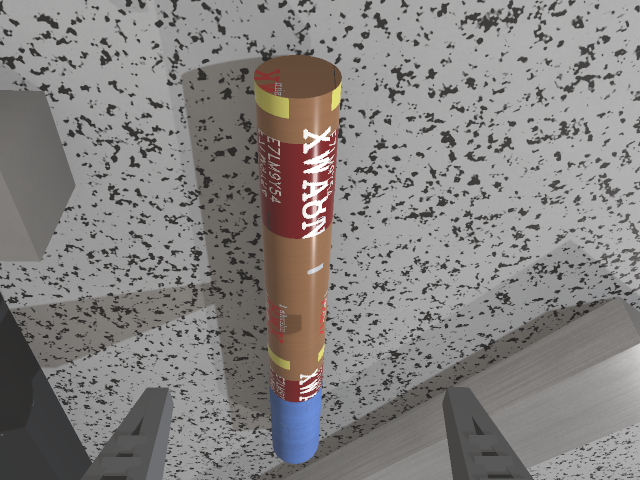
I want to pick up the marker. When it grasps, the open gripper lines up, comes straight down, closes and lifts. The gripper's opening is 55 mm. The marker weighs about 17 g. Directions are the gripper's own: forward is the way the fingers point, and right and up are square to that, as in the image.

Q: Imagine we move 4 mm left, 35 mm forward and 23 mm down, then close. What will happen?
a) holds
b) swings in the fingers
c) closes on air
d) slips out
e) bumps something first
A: a
